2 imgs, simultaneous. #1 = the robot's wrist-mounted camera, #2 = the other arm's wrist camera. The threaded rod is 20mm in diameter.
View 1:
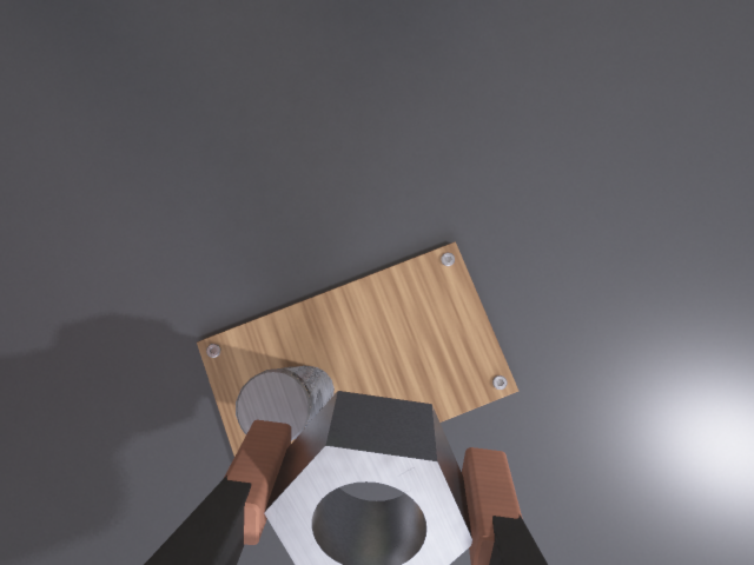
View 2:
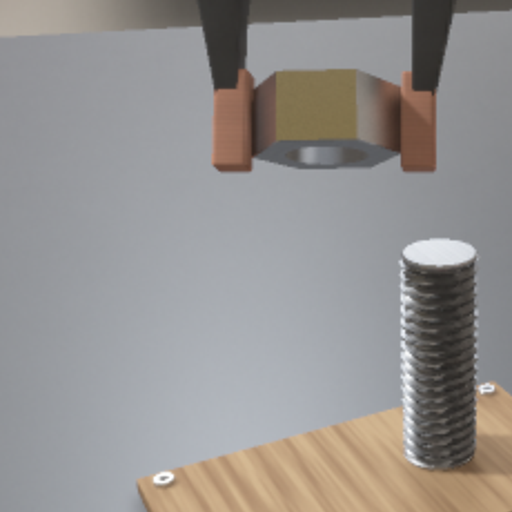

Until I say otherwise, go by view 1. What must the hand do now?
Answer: Swing the held hex nut's rear end 28° toward the top of the picture, pivoting on its leading end. Shift the held hex nut 26.6 mm to the left and 8.6 mm toward the top of the picture. Then guide it straight on.
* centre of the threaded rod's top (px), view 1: (272, 408)
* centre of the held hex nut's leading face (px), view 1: (374, 462)
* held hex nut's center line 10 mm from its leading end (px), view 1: (371, 498)
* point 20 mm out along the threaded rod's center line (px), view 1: (251, 417)
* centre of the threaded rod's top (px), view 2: (439, 252)
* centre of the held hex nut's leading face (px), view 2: (327, 155)
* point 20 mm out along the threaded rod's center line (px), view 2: (439, 175)
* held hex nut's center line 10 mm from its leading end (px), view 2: (326, 116)
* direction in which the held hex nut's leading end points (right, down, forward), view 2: [0.04, 0.99, -0.15]
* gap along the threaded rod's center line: 23.4 mm
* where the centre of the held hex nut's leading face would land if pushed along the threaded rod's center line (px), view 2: (330, 244)
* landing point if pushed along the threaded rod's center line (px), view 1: (376, 443)
